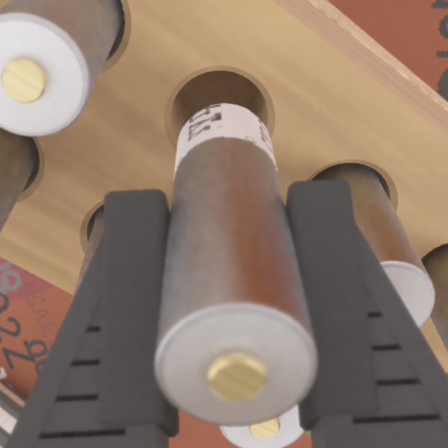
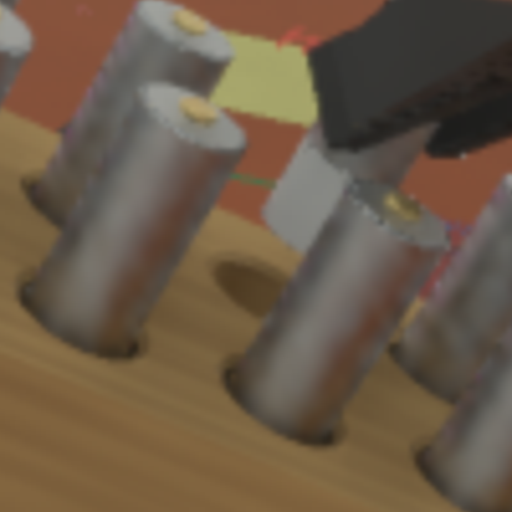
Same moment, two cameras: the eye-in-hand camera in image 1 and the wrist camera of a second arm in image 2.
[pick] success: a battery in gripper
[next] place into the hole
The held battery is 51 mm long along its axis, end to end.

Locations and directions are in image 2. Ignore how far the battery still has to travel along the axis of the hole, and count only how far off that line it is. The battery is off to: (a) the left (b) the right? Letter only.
b
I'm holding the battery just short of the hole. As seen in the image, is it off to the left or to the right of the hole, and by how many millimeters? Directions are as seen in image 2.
To the right, 0.7 mm
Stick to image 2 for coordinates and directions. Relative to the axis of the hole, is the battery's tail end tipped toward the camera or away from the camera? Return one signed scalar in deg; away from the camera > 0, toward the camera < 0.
0
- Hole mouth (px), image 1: (219, 120)
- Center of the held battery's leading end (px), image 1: (224, 147)
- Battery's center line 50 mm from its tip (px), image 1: (236, 372)
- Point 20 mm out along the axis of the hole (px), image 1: (222, 172)
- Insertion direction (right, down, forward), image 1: [-0.02, -0.52, 0.85]
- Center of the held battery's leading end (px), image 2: (307, 236)
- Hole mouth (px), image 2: (267, 292)
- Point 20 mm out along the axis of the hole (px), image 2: (338, 174)
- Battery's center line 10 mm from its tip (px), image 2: (343, 177)
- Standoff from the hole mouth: 10.0 mm
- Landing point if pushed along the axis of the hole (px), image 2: (271, 294)
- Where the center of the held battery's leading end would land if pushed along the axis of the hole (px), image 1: (222, 124)
